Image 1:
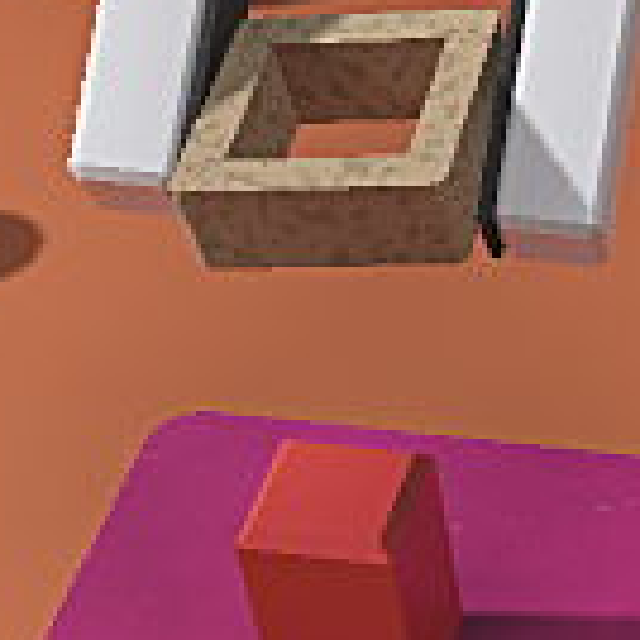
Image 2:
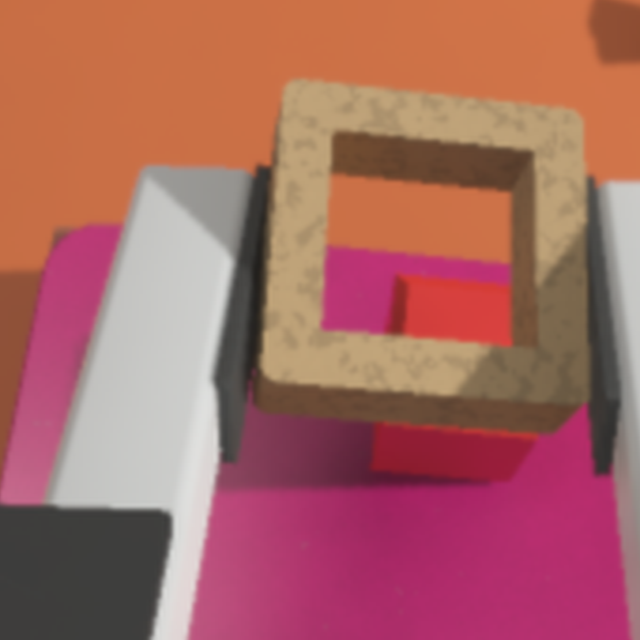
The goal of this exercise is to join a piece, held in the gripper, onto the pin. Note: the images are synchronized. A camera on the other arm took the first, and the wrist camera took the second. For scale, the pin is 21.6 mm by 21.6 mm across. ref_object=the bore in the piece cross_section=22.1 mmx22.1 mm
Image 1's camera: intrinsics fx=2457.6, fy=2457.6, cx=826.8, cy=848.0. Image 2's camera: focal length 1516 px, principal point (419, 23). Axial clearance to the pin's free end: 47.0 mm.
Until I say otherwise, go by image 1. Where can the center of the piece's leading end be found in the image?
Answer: (364, 178)

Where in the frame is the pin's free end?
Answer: (333, 489)

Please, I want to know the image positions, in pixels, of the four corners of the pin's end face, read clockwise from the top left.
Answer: (290, 440), (414, 453), (378, 541), (250, 527)

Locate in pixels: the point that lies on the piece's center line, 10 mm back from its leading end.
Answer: (341, 109)

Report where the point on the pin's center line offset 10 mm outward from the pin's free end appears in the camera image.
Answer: (320, 433)

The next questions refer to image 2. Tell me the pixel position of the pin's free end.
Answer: (466, 350)

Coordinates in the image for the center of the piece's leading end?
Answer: (412, 275)

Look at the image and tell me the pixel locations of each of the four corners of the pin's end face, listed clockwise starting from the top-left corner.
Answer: (408, 283), (531, 295), (526, 419), (398, 407)

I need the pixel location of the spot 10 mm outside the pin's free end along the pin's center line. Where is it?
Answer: (474, 330)

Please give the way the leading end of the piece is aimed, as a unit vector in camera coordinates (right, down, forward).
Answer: [-0.18, 0.49, 0.85]

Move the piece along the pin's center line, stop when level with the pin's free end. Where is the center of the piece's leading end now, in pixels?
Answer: (388, 382)

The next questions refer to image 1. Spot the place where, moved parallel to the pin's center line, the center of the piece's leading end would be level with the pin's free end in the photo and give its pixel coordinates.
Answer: (419, 470)

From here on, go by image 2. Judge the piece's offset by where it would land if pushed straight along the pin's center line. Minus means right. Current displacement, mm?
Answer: 9.0 mm

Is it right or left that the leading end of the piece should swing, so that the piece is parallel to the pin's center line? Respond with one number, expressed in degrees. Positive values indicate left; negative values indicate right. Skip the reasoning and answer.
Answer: -5

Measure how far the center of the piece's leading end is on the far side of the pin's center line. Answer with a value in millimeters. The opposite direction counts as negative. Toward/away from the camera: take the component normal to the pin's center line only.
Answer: -7.6

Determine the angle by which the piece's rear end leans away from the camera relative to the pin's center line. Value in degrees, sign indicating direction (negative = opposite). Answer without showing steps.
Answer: 4

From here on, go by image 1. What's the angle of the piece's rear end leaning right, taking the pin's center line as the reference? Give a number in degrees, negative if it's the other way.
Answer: -7
